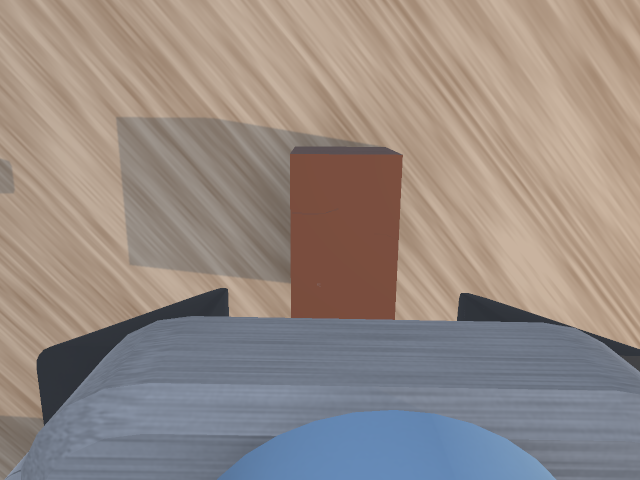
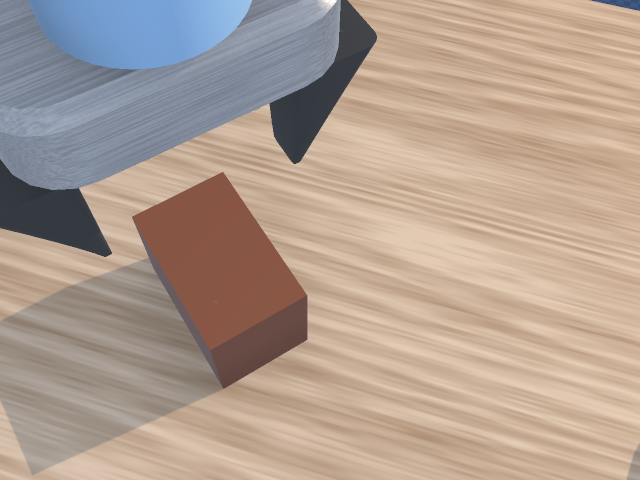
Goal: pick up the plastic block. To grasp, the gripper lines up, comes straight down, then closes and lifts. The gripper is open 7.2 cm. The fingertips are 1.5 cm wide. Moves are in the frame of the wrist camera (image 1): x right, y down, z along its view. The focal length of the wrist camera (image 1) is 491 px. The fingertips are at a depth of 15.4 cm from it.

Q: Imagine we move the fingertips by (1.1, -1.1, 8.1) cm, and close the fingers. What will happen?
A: It's held firmly, and lifts cleanly.

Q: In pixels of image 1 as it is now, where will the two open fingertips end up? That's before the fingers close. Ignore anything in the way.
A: (283, 263) and (432, 266)

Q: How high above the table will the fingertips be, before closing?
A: 3.3 cm

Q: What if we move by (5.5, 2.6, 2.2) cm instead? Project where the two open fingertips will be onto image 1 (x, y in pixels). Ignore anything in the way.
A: (392, 374) and (592, 378)

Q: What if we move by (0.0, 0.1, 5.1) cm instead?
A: (251, 295) and (423, 298)
